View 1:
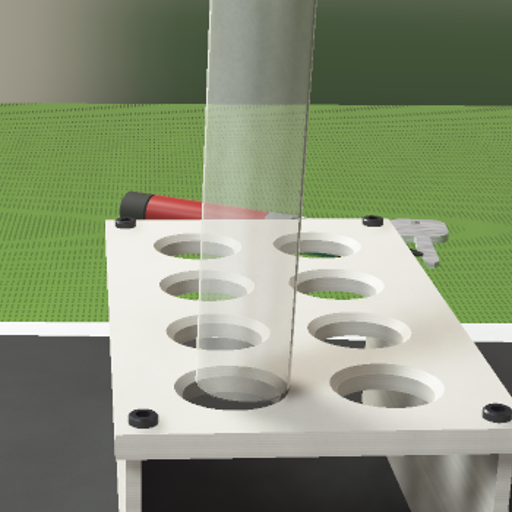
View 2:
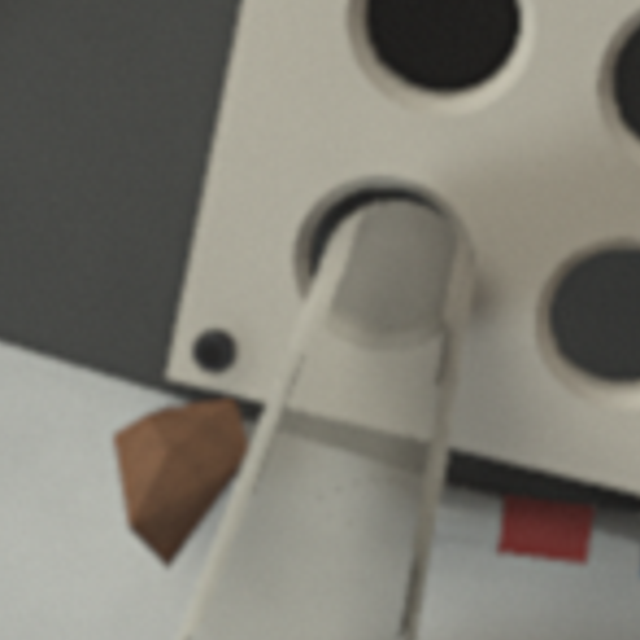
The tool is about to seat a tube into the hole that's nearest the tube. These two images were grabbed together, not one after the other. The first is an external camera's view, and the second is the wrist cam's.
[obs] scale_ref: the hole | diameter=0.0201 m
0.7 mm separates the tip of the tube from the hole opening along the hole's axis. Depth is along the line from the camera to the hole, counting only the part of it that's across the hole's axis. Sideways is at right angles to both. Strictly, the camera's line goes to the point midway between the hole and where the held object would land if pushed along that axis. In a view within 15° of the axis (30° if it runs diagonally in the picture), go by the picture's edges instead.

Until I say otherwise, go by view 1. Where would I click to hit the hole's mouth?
(231, 387)

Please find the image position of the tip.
(242, 384)

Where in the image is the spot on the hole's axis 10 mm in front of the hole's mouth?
(232, 341)

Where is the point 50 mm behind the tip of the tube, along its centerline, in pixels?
(255, 148)

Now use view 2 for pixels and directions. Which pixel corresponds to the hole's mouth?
(383, 264)

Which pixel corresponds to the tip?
(400, 271)

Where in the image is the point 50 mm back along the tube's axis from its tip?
(355, 437)

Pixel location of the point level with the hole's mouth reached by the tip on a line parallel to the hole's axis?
(400, 270)

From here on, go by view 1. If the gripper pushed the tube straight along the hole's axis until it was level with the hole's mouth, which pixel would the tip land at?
(242, 387)

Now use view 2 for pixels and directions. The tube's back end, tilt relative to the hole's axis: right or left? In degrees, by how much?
right, 1°
